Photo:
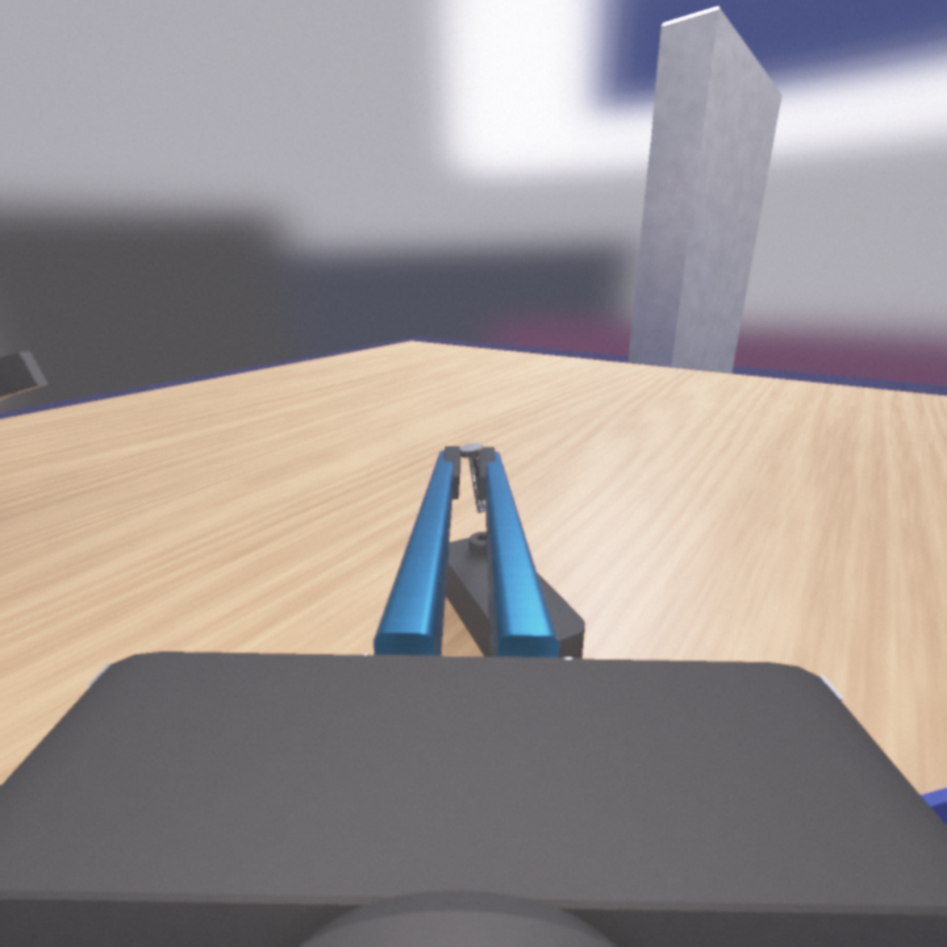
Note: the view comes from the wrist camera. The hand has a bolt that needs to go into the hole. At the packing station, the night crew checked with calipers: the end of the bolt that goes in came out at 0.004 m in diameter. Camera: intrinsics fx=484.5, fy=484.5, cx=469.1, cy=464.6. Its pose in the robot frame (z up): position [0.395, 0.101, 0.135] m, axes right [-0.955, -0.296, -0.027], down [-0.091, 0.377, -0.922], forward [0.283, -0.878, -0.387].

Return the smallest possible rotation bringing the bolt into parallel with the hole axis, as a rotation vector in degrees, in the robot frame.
[2, -6, 0]
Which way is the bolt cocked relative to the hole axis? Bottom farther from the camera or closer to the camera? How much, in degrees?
0 deg
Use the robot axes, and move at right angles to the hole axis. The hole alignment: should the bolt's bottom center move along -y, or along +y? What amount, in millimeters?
+y, 2.3 mm
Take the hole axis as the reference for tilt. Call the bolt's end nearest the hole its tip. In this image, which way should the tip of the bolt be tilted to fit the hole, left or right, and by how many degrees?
Left, 7 degrees
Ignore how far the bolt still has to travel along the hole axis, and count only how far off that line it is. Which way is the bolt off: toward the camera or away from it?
Away from the camera, 2.5 mm.
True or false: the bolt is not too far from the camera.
False
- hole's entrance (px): (482, 537)
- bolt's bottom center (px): (480, 511)
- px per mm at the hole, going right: 2.3
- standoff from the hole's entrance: 11.2 mm
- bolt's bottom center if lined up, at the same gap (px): (481, 514)
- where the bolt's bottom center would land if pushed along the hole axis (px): (481, 534)
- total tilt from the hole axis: 7 deg
